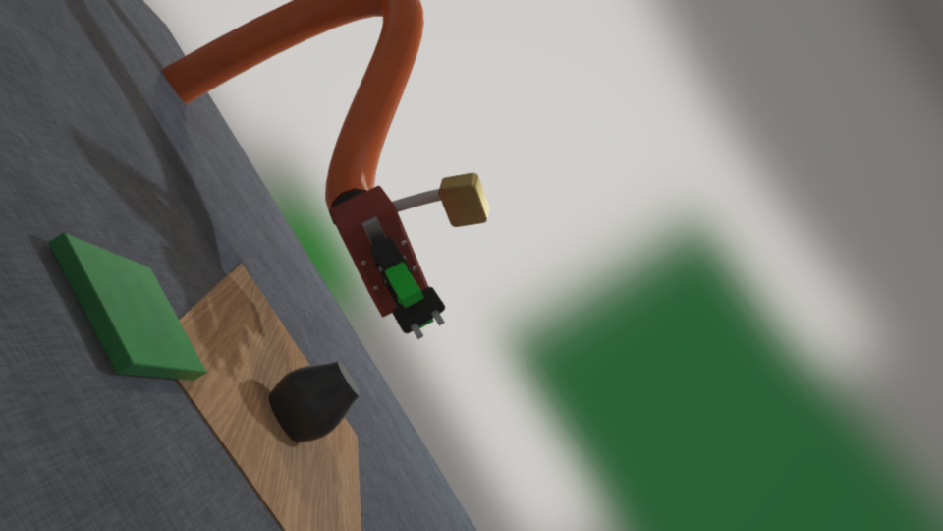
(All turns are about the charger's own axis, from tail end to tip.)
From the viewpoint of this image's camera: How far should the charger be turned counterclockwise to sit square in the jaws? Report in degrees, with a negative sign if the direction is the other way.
-7
